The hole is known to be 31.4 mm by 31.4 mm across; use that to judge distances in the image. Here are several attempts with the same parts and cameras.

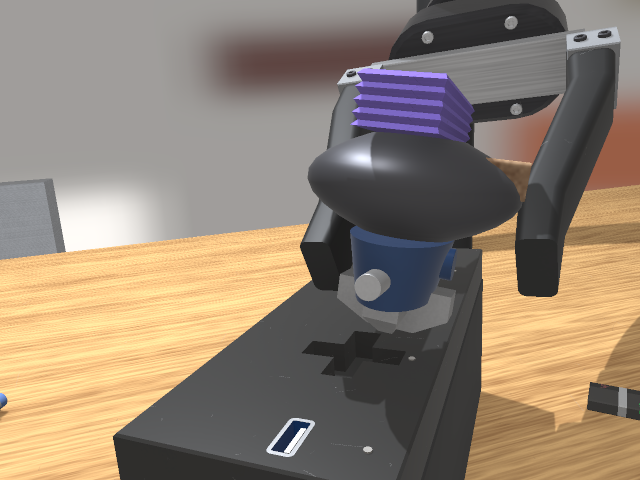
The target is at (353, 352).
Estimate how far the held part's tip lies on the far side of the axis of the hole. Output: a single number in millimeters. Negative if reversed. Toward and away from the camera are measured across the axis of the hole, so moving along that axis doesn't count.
-10.8
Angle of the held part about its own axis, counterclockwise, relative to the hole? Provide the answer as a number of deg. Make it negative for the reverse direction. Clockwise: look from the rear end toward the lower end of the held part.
0
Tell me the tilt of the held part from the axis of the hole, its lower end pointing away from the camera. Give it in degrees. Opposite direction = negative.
-4
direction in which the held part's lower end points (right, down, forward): [-0.12, 0.98, 0.18]

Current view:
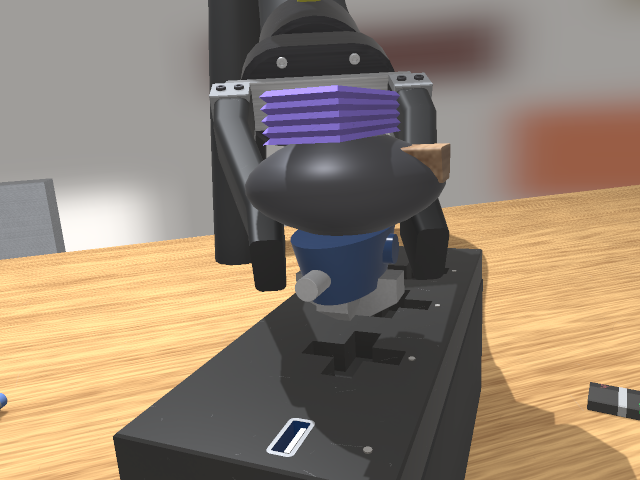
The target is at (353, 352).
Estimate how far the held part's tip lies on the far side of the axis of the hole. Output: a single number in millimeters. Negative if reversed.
0.1
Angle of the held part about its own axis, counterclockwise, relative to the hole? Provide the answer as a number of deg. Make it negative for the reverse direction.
0
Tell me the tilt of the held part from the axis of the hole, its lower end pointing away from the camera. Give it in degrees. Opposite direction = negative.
0
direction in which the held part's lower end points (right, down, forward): [0.06, 0.97, 0.23]

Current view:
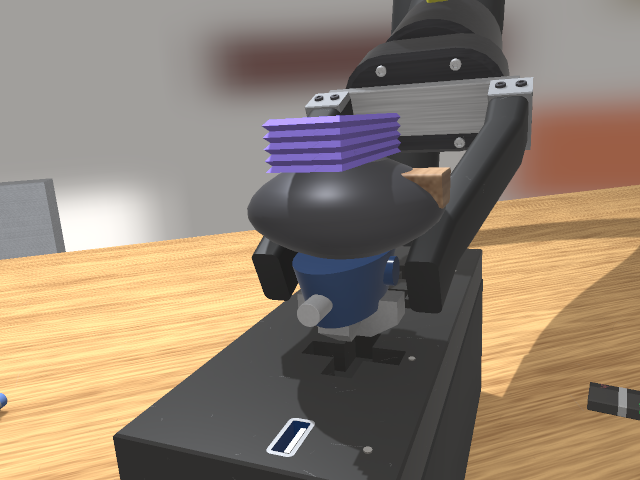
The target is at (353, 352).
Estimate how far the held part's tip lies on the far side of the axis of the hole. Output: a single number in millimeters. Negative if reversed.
0.0
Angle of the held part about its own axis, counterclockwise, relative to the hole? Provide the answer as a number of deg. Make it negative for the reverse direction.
0
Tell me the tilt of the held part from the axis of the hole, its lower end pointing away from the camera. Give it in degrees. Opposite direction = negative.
0
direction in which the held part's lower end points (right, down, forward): [0.06, 0.97, 0.23]

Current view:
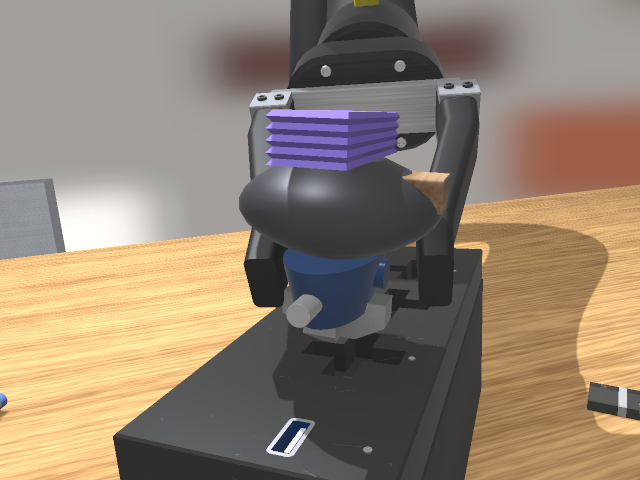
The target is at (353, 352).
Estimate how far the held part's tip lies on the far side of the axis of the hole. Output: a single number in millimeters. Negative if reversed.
-3.2
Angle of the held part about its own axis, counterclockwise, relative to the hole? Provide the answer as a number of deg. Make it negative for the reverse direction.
3
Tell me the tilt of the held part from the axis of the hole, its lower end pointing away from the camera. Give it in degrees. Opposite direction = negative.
1
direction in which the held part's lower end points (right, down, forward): [-0.03, 0.97, 0.26]

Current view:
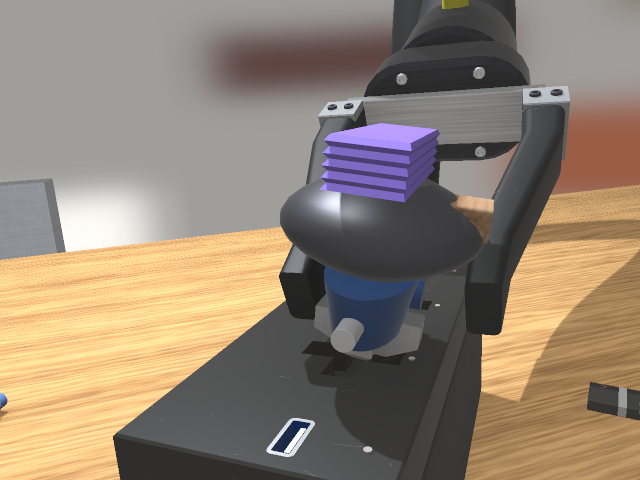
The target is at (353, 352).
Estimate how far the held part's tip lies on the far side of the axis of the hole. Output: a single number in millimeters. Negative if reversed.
-3.8
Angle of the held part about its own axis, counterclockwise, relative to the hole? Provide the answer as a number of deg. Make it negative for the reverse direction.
4
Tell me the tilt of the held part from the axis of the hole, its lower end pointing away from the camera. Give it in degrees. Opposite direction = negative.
3
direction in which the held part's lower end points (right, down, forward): [-0.09, 0.95, 0.29]

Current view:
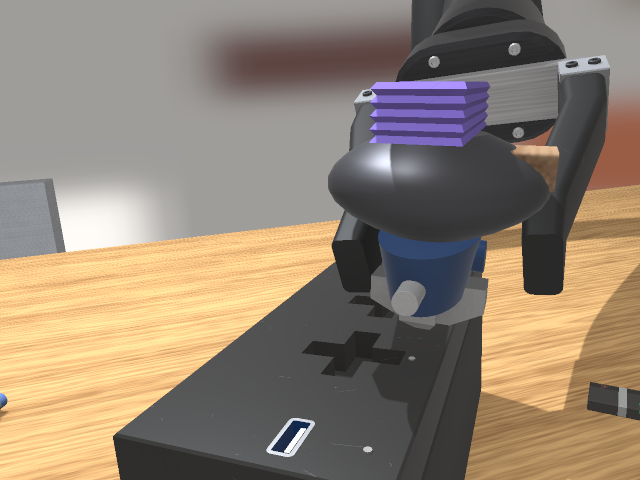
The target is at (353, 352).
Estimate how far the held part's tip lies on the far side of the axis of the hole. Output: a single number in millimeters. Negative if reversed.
-7.1
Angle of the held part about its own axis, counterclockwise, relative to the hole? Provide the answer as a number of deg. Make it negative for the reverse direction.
0
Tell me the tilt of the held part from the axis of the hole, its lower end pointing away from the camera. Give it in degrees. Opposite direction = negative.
3
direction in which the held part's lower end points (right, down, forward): [0.00, 0.95, 0.30]

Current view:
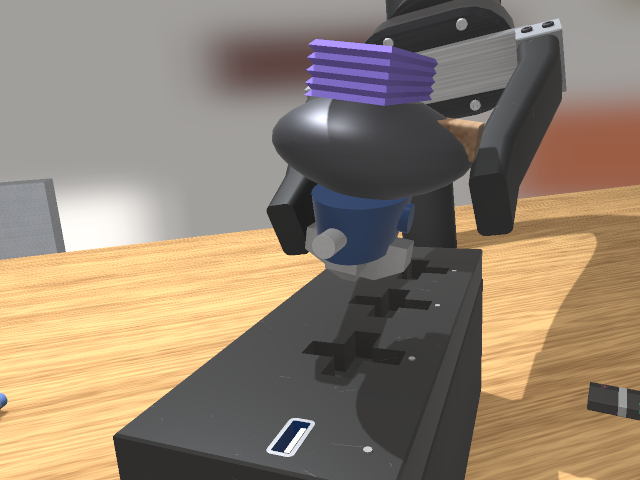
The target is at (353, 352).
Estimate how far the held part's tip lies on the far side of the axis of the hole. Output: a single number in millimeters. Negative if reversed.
4.9
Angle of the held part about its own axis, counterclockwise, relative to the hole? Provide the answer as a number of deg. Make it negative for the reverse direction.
0
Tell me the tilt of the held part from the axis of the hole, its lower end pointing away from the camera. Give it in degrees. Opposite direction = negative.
5
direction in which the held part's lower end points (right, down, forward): [-0.10, 0.94, 0.33]

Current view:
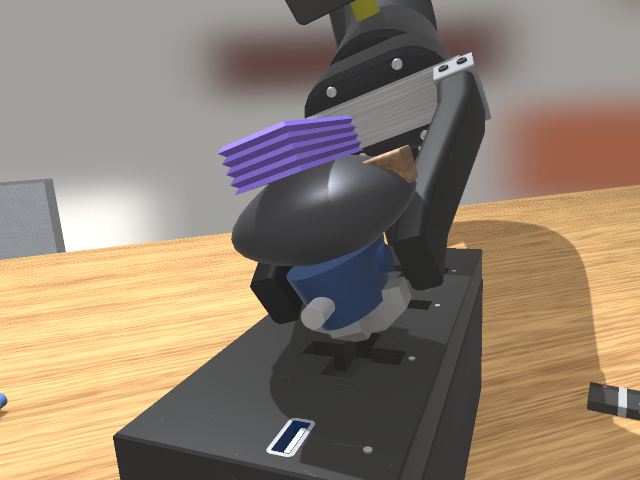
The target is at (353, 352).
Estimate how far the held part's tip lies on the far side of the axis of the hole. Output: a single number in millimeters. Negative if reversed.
0.0
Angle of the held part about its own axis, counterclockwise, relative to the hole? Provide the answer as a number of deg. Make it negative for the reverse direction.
3
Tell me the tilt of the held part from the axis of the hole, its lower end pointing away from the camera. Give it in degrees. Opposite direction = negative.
-4
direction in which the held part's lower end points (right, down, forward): [0.34, 0.93, 0.14]
